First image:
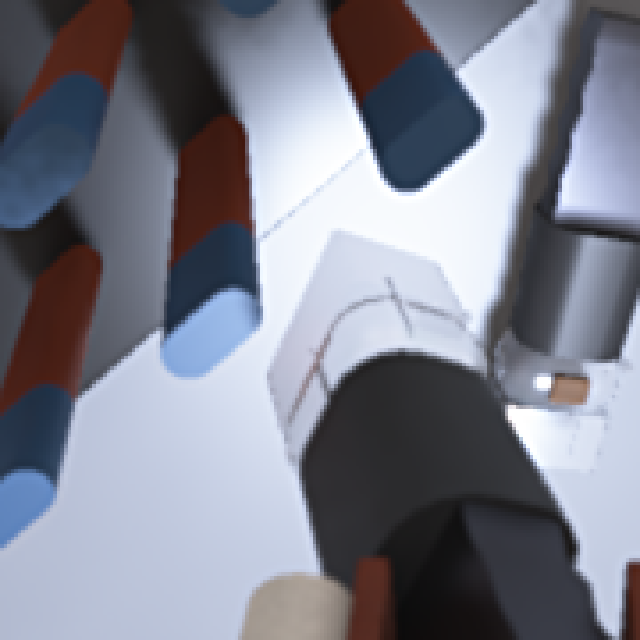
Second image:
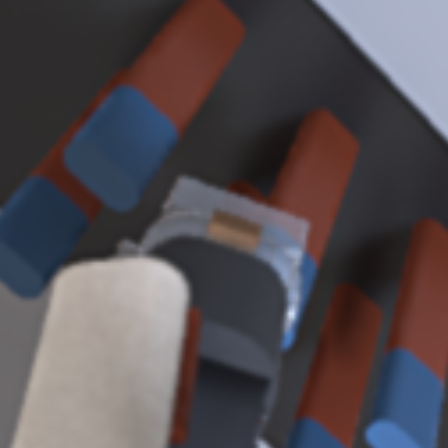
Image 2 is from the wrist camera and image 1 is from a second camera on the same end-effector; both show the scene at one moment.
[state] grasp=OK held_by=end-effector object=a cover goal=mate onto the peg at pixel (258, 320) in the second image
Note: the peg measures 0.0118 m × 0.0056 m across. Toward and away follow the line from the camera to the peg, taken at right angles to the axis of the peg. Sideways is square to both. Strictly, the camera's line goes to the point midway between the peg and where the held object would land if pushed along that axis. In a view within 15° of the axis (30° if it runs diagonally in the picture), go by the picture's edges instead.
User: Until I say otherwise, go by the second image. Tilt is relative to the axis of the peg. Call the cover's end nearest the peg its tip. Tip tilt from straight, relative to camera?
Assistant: 8° away from the camera.

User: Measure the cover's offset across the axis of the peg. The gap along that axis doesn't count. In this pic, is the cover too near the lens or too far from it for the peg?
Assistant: Too near

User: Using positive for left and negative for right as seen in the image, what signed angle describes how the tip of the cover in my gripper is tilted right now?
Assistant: 3°

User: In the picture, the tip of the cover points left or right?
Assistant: left

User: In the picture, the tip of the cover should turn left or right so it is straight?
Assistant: right

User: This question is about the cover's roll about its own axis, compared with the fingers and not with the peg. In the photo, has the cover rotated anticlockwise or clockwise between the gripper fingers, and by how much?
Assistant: It has rotated 28° clockwise between the fingers.

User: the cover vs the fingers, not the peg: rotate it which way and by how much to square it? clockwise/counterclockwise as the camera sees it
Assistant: counterclockwise, 28°

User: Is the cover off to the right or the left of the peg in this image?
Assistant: The left

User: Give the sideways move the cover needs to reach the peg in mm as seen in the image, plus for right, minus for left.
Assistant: +8 mm

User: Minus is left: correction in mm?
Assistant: 8 mm

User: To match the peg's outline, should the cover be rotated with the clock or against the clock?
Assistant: with
